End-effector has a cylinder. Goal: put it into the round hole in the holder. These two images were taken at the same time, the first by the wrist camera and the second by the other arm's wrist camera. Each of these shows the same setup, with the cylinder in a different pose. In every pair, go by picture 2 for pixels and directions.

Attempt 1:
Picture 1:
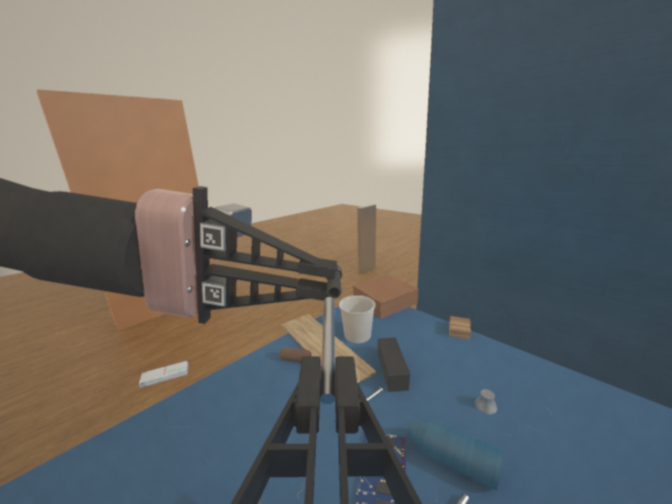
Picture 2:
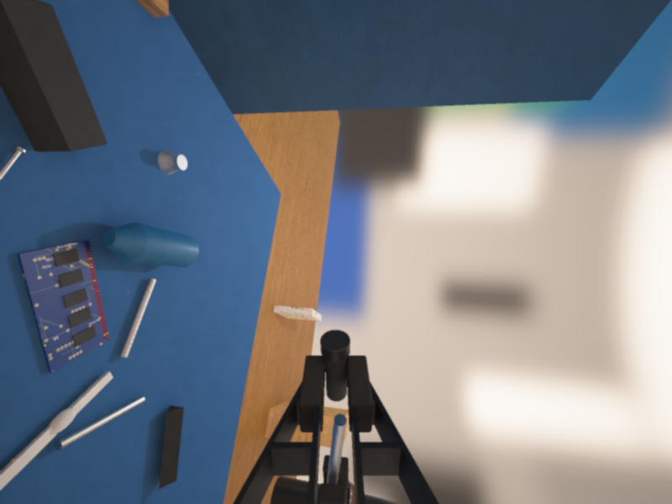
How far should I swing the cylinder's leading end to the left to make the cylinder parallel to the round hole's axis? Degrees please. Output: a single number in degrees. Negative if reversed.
5

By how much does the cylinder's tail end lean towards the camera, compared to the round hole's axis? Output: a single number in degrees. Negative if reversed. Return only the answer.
0
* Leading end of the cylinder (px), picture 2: (340, 419)
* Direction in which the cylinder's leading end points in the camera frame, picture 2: [0.08, -0.89, -0.46]

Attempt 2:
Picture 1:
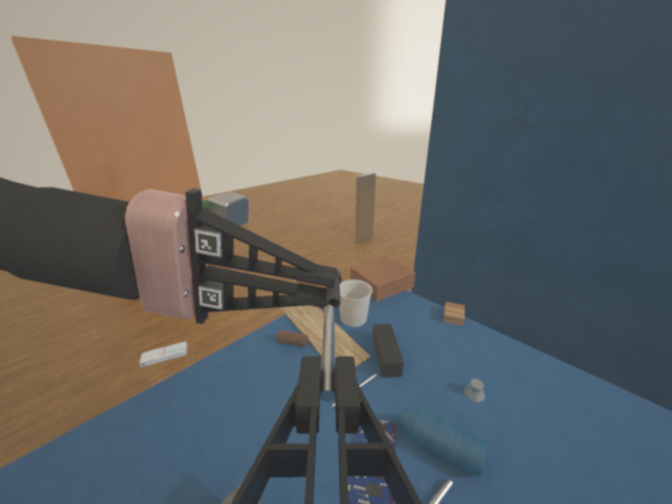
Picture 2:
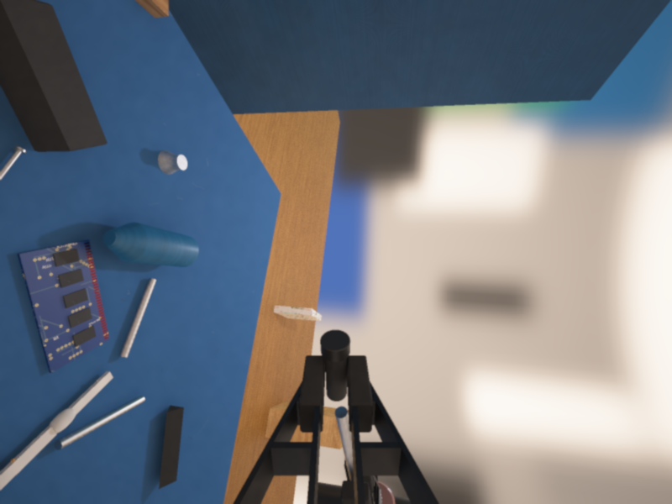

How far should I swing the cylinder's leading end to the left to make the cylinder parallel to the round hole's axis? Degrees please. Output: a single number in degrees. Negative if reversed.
-8

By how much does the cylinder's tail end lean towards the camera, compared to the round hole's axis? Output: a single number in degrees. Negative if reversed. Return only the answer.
2
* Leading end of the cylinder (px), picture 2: (341, 412)
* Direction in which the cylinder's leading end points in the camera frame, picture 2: [-0.15, -0.89, -0.42]
